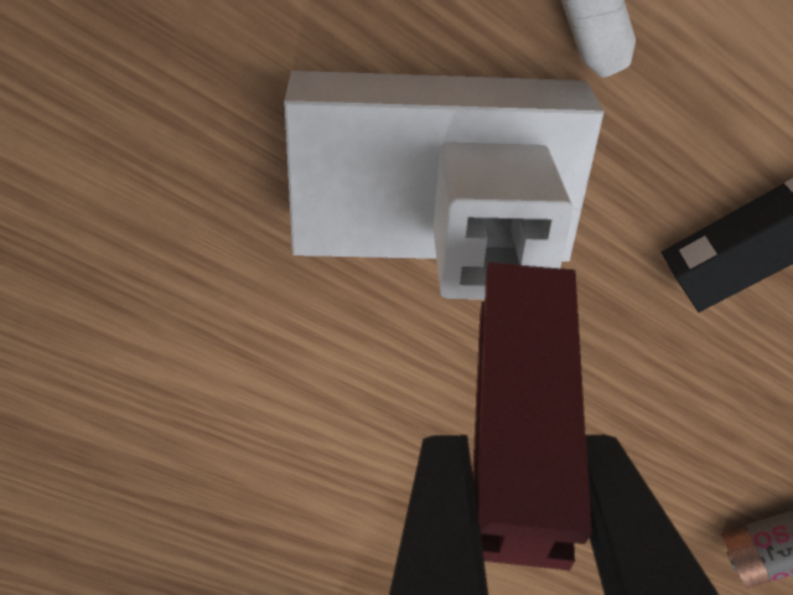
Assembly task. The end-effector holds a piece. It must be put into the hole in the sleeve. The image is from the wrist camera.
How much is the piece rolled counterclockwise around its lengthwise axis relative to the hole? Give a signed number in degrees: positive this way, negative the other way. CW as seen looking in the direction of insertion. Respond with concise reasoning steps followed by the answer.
Across its tip, its midline runs from x=483, y=289 to x=567, y=296
Matched to the hole, that would run from x=483, y=288 to x=567, y=297
So it's rolled about 2° counterclockwise
=> 2
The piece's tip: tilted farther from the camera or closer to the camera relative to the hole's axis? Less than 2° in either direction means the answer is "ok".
closer
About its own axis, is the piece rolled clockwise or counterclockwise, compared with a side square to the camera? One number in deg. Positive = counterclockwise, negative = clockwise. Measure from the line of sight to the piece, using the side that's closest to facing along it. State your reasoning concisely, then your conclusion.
Across its tip, its midline runs from x=483, y=289 to x=567, y=296
Square to the camera, that would run from x=483, y=293 to x=568, y=292
So it's rolled about 8° clockwise
=> -8
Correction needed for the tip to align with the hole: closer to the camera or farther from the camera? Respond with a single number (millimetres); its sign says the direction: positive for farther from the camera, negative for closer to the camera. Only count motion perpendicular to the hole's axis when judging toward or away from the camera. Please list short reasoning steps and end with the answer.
Tip at x=525, y=293, hole at x=504, y=253
Gap along the axis ≈ 11.6 mm
Pushed straight in, it lands at x=517, y=265
Its miss has a component of 15.2 px farther from the camera
Scale that way ≈ 3.19 px/mm
Offset = 15.2 / 3.19 = 4.8 mm
=> -4.8
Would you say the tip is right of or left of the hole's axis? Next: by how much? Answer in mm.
right, 2.5 mm
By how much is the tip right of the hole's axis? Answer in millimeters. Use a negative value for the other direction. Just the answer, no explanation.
2.5
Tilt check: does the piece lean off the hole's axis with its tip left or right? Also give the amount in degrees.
right, 11°
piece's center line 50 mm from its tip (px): x=526, y=486
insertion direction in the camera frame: [-0.02, -0.61, 0.79]
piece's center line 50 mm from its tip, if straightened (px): x=568, y=455
